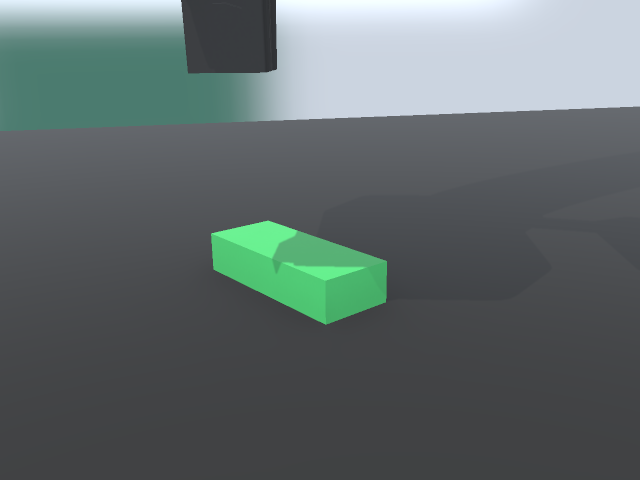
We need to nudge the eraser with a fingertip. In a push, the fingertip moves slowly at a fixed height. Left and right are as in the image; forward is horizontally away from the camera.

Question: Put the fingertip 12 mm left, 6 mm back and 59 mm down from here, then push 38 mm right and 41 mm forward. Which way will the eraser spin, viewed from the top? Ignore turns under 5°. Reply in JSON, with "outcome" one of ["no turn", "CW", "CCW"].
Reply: {"outcome": "CCW"}
